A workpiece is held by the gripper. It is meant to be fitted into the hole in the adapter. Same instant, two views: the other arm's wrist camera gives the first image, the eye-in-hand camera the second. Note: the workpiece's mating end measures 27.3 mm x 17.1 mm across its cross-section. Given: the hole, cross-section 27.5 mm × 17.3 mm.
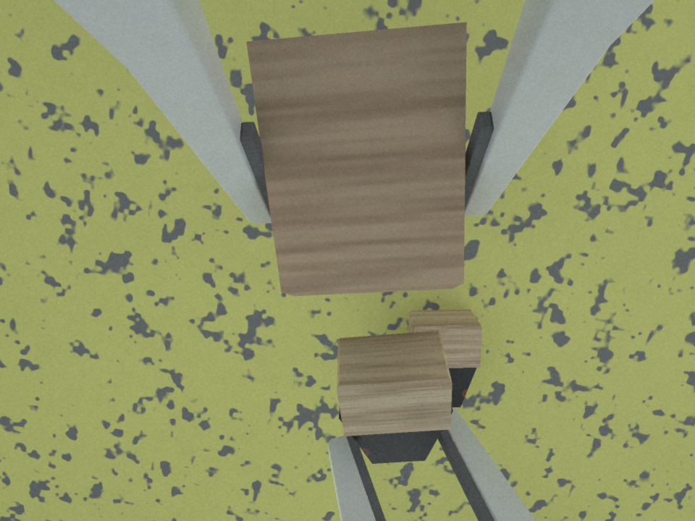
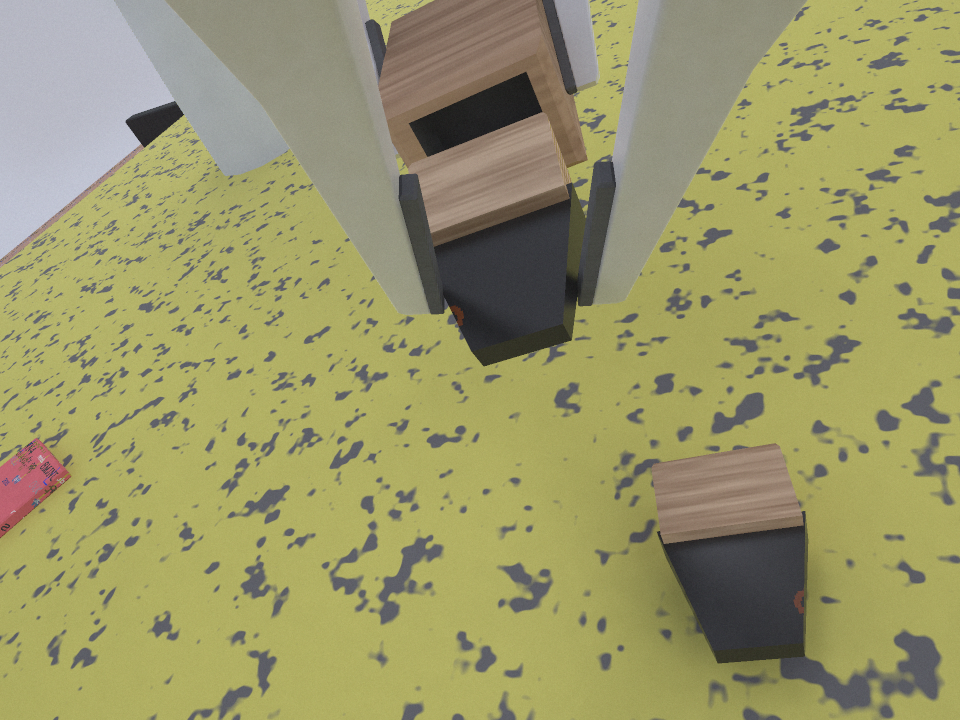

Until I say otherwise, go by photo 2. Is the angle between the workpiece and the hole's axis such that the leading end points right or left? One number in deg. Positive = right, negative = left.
-6
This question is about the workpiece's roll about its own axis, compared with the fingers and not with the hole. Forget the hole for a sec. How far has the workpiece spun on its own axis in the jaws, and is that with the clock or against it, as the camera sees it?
18 degrees against the clock
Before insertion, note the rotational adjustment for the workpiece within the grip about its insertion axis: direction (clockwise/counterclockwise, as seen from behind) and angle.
Clockwise, 18°
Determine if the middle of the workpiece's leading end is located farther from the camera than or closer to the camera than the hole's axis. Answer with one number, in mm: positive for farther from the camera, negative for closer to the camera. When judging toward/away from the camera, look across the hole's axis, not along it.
-4
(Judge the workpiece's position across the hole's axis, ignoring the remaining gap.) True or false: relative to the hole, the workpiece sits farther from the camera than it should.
False
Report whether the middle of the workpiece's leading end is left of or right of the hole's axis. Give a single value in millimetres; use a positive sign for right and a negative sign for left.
1
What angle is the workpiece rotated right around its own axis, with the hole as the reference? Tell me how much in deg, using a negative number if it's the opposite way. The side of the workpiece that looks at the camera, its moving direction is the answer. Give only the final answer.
2
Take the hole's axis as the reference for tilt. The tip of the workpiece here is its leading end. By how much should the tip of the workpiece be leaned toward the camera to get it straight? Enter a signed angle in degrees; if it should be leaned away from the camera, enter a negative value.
-12°
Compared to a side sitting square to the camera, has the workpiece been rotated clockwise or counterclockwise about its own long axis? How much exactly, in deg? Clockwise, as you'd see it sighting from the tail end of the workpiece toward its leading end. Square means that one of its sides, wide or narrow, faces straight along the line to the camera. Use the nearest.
counterclockwise, 13 degrees
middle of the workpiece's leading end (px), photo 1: (391, 357)
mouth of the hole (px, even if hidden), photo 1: (374, 272)
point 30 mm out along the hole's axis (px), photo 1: (380, 377)
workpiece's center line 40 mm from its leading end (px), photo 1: (397, 452)
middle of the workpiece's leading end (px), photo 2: (490, 168)
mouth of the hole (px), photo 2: (482, 132)
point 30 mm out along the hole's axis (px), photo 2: (484, 212)
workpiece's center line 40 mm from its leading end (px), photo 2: (521, 341)
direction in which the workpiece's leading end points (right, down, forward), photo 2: [-0.12, -0.85, 0.51]
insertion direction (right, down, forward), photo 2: [-0.01, -0.73, 0.68]
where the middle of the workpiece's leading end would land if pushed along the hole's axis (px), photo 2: (488, 113)
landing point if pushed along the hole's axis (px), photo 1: (387, 277)
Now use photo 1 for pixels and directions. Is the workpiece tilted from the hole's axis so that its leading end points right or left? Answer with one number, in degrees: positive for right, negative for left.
-1
